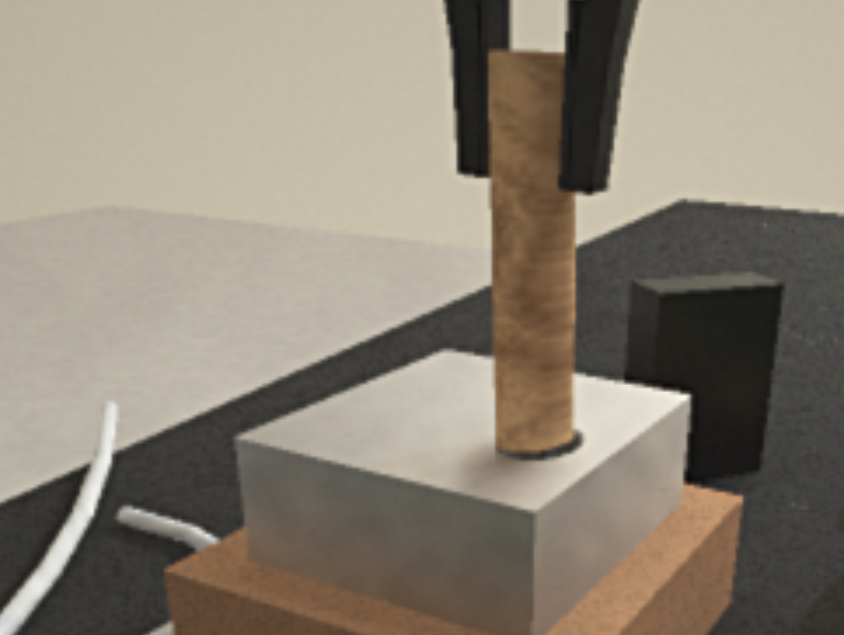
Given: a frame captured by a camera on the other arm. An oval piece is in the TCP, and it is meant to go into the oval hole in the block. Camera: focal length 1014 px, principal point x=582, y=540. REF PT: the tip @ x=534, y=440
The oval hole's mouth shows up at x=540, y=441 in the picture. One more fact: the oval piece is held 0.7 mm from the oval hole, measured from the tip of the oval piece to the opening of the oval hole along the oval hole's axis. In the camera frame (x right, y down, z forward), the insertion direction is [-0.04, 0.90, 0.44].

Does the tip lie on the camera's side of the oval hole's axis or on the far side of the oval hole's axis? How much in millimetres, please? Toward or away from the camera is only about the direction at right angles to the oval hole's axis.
Can't tell exactly from this view: probably between 5 mm to the camera's side and 6 mm to the far side. A closer look or another angle would help.

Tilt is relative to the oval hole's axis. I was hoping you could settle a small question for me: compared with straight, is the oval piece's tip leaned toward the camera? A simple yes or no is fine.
Yes

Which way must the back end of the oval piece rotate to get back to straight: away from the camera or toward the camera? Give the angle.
Toward the camera, 4°

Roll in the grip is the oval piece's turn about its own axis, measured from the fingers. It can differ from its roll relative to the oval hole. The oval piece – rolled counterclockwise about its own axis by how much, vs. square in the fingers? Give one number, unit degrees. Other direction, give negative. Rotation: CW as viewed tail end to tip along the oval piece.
-17

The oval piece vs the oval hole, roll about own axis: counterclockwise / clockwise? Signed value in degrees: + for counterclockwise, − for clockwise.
-16
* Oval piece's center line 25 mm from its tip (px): x=534, y=341
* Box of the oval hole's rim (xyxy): [498, 424, 580, 458]
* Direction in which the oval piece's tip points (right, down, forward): [-0.01, 0.92, 0.39]
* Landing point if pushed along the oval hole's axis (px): x=534, y=443
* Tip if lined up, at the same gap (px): x=540, y=438
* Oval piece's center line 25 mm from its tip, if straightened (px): x=537, y=343
